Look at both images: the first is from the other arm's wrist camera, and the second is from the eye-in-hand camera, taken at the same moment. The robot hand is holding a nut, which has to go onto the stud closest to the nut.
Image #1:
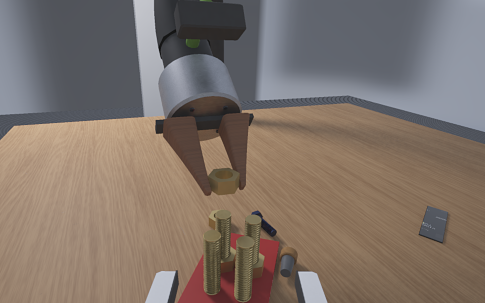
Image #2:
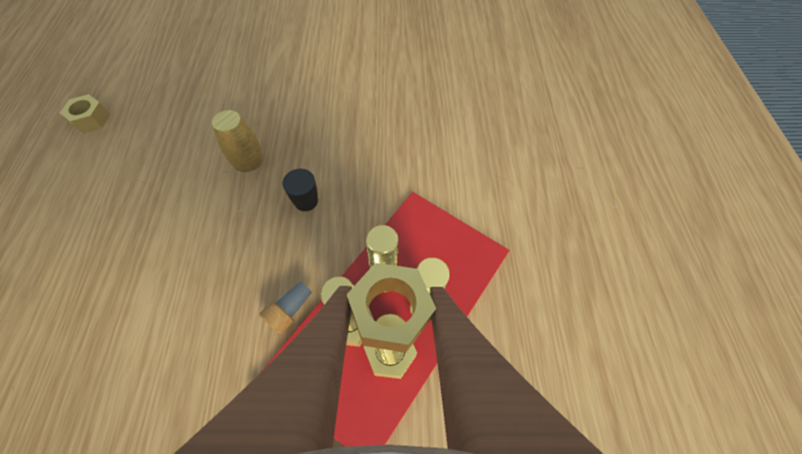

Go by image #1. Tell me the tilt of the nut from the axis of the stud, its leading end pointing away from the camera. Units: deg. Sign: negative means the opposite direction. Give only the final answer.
2
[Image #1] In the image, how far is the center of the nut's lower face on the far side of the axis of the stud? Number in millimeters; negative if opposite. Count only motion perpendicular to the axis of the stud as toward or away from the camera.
-0.2
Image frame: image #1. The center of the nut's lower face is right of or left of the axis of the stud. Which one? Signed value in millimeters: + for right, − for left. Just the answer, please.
0.1
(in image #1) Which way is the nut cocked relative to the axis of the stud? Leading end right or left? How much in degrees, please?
right, 1°
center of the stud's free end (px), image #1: (223, 213)
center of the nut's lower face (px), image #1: (223, 187)
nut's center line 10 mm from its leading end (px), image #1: (223, 178)
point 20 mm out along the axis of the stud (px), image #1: (223, 195)
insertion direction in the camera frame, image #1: [-0.04, 0.93, 0.37]
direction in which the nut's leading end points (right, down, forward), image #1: [-0.03, 0.91, 0.40]
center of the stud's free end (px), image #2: (390, 331)
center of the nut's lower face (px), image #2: (390, 313)
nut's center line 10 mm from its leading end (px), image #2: (390, 304)
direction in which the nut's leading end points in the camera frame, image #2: [-0.02, 0.48, 0.88]
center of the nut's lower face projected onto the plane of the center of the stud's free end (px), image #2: (390, 330)
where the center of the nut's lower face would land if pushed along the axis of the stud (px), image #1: (223, 214)
